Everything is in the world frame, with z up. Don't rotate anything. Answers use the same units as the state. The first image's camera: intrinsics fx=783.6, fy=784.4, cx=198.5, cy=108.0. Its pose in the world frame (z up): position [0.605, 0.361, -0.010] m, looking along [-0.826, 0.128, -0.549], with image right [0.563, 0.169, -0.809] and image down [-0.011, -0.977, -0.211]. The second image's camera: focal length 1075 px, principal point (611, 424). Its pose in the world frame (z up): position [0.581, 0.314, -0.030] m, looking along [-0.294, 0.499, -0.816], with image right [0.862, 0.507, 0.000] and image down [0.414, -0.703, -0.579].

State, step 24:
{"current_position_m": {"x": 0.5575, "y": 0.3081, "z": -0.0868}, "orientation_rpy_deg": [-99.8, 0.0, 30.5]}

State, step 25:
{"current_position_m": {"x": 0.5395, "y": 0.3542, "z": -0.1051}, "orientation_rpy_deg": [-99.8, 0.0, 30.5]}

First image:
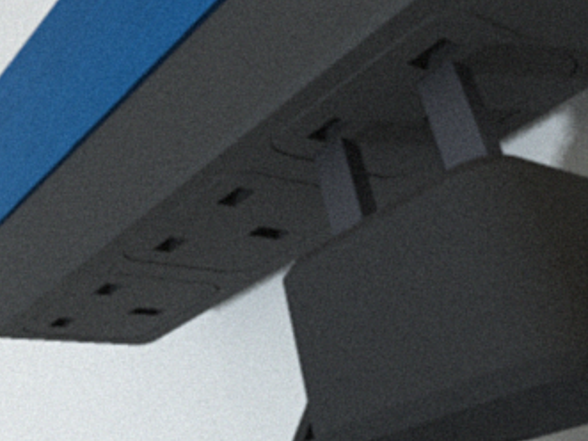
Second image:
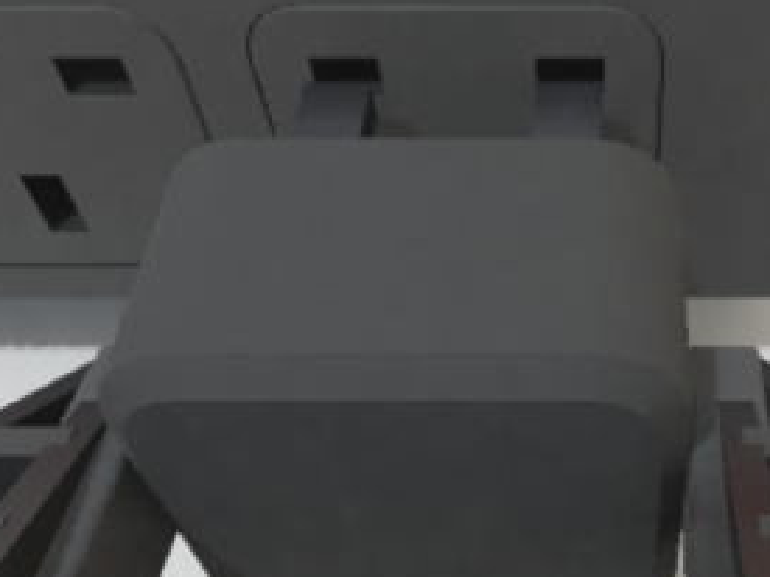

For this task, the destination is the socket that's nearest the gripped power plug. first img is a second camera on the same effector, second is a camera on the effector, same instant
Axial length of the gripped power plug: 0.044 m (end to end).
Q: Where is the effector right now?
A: {"x": 0.5395, "y": 0.3542, "z": -0.1051}
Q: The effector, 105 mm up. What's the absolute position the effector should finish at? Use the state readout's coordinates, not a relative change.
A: {"x": 0.5395, "y": 0.3542, "z": -0.0001}
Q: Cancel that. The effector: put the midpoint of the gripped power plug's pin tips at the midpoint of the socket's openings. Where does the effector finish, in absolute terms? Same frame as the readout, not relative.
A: {"x": 0.5380, "y": 0.3568, "z": -0.1049}
